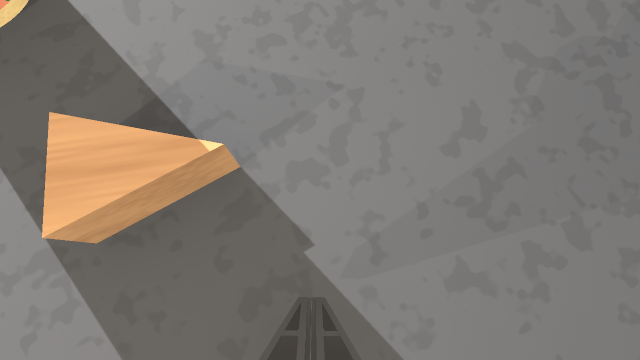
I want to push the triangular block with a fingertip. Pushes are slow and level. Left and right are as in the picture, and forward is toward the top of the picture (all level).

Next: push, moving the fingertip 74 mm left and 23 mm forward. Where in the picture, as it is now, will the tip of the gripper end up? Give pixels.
(78, 228)

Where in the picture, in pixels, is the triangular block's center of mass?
(128, 172)

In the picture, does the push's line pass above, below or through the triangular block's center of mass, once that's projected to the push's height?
Below it

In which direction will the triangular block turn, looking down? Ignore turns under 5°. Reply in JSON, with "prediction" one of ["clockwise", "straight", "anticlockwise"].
{"prediction": "clockwise"}

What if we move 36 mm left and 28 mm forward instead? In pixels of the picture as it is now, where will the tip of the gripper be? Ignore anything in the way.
(201, 213)

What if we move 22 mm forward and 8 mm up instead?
(311, 230)

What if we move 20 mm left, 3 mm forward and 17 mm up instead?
(231, 301)
